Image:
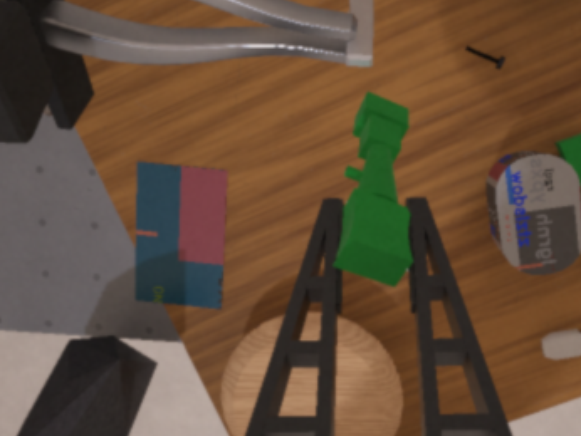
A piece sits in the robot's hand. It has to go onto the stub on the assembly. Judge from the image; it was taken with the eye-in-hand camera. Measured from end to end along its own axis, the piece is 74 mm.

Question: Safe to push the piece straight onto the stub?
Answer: No. Swing the piece's rear end 2 deg right and 11 deg farther from the camera, pivoting on its leading end. Roll it 20 deg counterclockwise, as seen from its rear end. Shift the piece 7.8 mm left and 16.3 mm closer to the camera. Then guide it straight on.
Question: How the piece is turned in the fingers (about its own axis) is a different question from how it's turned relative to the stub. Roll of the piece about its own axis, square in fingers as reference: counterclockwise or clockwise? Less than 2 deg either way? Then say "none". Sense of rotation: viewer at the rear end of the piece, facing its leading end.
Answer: clockwise
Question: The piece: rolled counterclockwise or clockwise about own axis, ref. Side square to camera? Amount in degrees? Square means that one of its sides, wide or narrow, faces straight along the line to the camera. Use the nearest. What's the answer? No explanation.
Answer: clockwise, 21 deg
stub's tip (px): x=359, y=62
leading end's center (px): x=381, y=113
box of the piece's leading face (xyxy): [354, 90, 409, 134]
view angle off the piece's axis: 28 deg
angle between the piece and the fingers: 16 deg
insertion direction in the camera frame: [0.00, -0.77, 0.64]
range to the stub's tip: 18.0 cm
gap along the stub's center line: 5.8 mm
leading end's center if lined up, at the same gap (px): x=358, y=73
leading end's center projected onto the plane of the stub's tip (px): x=381, y=102
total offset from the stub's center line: 18.1 mm
